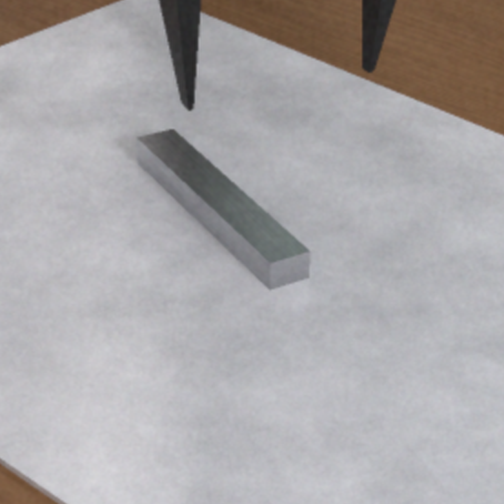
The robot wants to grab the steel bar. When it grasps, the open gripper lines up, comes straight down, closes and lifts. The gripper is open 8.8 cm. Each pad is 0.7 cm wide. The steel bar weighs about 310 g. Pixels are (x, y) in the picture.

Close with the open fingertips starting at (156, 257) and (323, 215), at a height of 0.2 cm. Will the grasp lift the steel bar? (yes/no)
yes
